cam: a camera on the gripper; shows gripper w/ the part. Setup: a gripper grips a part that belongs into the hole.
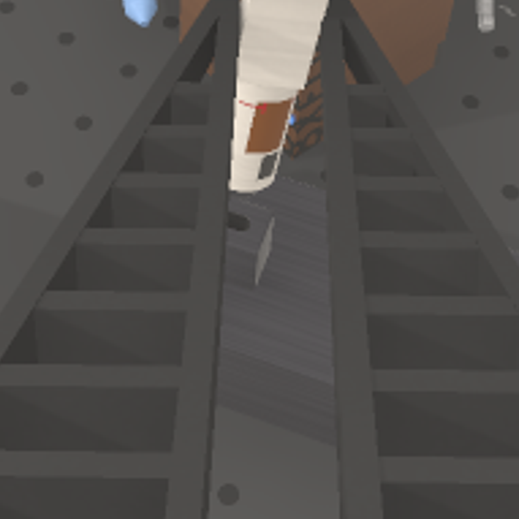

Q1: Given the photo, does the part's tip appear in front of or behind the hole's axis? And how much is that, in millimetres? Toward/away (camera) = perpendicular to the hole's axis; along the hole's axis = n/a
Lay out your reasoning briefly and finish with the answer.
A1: Tip at (236, 195), hole at (230, 219)
Gap along the axis ≈ 8.3 mm
Pushed straight in, it lands at (234, 225)
Its miss has a component of 5.7 px toward the viewer
Scale that way ≈ 5.57 px/mm
Offset = 5.7 / 5.57 = 1.0 mm
=> 1.0 mm in front
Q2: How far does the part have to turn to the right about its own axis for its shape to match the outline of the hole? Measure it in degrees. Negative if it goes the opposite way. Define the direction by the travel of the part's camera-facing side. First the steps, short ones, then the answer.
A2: Across its tip, its midline runs from (223, 194) to (248, 196)
Matched to the hole, that would run from (224, 190) to (248, 199)
So it's rolled about 18° to the right
=> -18
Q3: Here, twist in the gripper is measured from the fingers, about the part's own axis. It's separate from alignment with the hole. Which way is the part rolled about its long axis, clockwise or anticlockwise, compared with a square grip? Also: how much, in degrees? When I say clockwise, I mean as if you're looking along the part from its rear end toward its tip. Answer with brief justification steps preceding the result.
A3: Across its tip, its midline runs from (223, 194) to (248, 196)
Square in the fingers, that would run from (223, 194) to (248, 196)
So it's rolled about 0°
=> 0°
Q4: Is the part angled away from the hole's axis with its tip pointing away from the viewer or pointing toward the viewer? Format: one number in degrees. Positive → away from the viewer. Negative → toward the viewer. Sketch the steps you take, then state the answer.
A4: If it were straight, the part would be seen about 34° from end-on
It's seen about 33° from end-on
Its rear end leans 34 - 33 = 1° toward the viewer, so its tip points away from the viewer
=> 1
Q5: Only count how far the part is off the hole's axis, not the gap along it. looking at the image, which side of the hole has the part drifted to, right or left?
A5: right
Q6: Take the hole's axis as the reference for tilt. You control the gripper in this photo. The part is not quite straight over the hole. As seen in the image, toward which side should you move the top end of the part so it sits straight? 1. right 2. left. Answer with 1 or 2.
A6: 2
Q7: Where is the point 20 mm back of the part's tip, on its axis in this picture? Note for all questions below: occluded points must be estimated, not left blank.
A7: (254, 118)
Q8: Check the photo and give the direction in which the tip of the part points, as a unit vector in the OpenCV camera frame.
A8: [-0.15, 0.68, 0.72]
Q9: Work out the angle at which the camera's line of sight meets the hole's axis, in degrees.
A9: 33
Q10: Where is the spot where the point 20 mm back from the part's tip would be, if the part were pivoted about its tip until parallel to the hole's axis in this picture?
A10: (242, 114)
